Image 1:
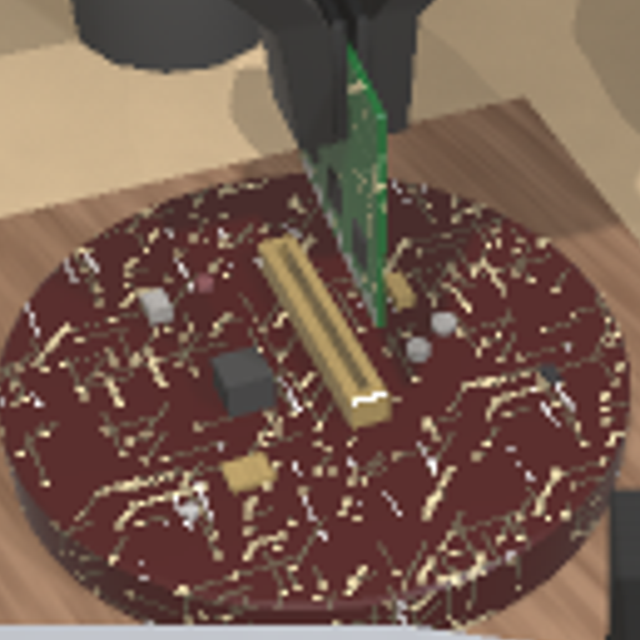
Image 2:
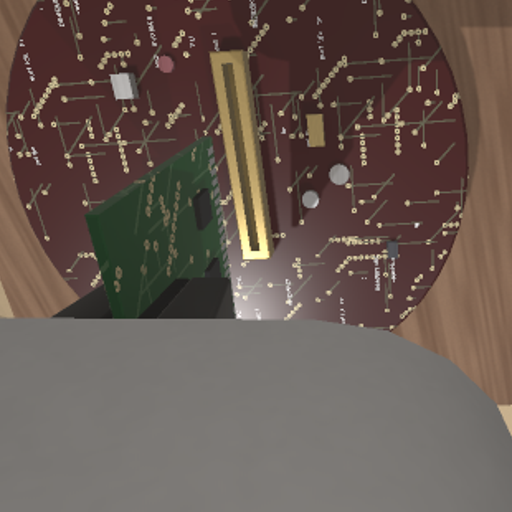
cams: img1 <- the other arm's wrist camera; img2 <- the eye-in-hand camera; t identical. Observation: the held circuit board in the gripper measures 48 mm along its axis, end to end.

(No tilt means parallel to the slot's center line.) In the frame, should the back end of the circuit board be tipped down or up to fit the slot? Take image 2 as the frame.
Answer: up
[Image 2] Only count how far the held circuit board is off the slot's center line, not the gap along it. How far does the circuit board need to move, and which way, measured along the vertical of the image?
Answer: 13.7 mm toward the top
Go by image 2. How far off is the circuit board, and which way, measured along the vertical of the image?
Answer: 13.7 mm toward the bottom
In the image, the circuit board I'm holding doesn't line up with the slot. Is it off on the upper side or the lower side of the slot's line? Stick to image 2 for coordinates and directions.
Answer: lower
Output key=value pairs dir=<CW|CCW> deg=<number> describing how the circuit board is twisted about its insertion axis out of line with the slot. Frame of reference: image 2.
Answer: dir=CW deg=4
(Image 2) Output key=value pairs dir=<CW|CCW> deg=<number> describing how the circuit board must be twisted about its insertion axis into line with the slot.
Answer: dir=CCW deg=4
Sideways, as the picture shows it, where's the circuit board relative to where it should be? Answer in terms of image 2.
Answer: Too far right
